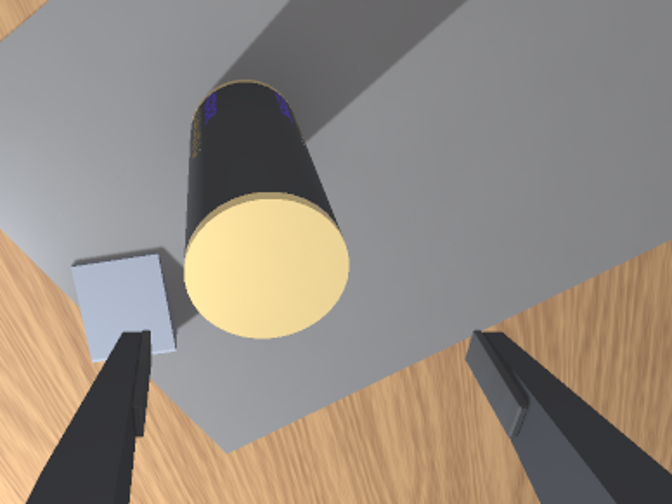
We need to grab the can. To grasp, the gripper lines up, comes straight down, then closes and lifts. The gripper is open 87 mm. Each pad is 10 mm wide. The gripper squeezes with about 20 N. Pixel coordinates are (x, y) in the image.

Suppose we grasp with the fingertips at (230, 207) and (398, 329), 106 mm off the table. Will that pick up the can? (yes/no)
no
